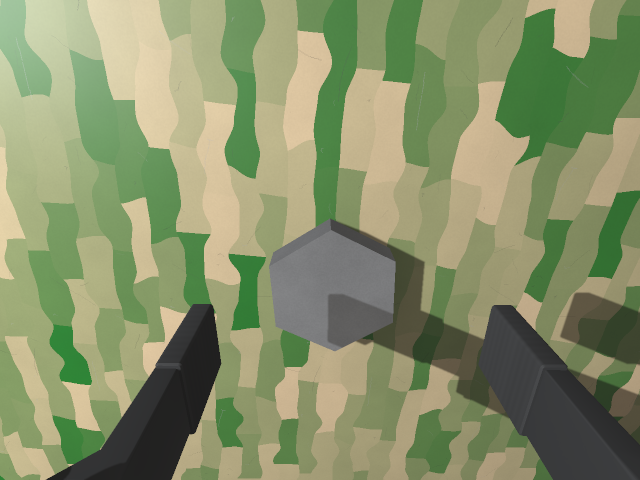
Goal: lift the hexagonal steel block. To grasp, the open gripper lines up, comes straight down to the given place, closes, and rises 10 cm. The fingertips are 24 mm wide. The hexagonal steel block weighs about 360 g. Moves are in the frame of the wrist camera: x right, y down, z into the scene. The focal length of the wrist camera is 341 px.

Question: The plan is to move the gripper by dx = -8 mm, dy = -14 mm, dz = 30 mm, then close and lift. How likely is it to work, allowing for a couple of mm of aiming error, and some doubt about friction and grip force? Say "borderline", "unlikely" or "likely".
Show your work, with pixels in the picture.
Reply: Open fingertips: [220, 283] and [433, 284]
Their height above the table: 23 mm
Way in: clear.
Between the pads: nothing. They close 8 mm short of it.
Answer: unlikely
